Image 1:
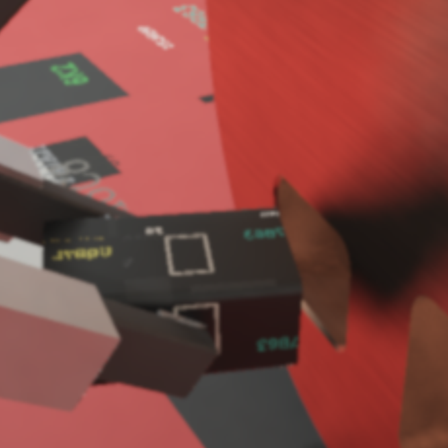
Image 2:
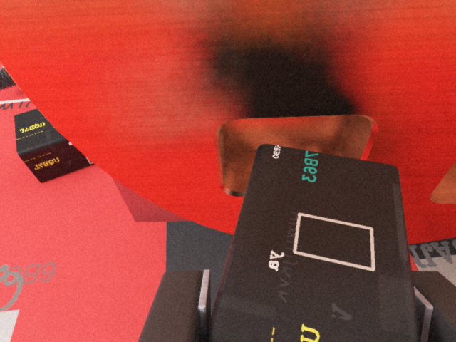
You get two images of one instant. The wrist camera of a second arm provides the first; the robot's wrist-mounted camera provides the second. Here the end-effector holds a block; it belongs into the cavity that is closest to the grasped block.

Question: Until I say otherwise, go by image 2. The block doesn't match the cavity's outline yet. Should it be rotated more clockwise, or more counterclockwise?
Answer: It should be rotated more counterclockwise.
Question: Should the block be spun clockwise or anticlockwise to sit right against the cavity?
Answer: anticlockwise
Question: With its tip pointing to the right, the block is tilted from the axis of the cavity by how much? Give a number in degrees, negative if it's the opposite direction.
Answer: 13.0
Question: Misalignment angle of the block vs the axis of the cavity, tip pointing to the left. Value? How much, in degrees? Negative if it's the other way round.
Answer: -13.0
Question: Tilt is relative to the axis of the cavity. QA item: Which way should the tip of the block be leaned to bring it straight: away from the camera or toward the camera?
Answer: The tip should be leaned 5.5° toward the camera.
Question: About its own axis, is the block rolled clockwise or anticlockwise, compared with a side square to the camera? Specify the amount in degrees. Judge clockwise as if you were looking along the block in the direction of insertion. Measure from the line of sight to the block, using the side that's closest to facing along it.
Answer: Clockwise, 8.1 degrees
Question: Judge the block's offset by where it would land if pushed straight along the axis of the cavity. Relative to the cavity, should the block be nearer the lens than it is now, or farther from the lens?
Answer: Nearer
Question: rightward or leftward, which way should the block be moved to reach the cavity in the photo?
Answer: leftward
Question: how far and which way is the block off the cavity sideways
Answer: 6.8 mm right
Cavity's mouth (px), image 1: (308, 262)
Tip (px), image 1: (286, 284)
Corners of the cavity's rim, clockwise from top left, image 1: (274, 171), (348, 249), (343, 357), (276, 272)
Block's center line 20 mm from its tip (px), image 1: (217, 290)
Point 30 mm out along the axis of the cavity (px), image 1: (215, 286)
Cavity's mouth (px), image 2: (291, 161)
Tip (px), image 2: (317, 186)
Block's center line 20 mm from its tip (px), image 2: (312, 240)
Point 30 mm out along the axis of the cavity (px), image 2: (303, 240)
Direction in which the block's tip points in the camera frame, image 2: [0.25, -0.73, 0.64]
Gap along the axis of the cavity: 10.6 mm
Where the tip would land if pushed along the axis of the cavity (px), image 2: (311, 162)
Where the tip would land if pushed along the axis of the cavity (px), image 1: (318, 275)
